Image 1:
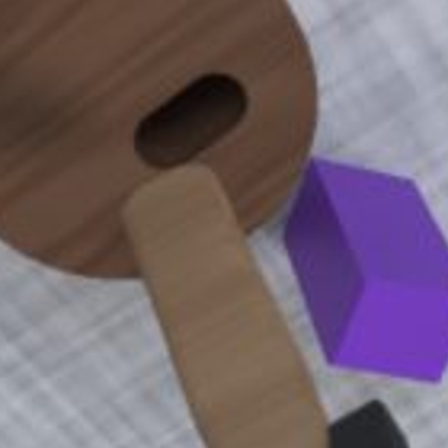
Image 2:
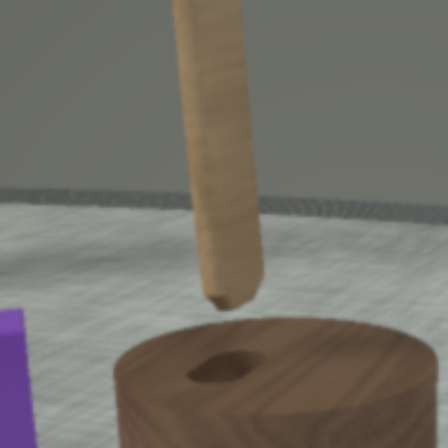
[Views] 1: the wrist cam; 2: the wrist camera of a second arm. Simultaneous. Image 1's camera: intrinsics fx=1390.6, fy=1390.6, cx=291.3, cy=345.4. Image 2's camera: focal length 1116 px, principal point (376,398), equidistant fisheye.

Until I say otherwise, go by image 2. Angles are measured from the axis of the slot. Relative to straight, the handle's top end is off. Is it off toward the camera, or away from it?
toward

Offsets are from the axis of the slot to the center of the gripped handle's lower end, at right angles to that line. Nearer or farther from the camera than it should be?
farther

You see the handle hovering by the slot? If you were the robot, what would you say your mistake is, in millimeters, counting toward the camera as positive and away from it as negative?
-7.9 mm

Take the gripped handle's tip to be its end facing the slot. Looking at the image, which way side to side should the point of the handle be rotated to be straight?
Left

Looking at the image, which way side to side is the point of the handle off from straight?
Right

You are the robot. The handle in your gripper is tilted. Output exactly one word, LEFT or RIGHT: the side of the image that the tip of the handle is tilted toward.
RIGHT

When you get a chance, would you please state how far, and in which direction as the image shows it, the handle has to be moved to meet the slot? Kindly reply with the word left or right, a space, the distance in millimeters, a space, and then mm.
left 2.1 mm
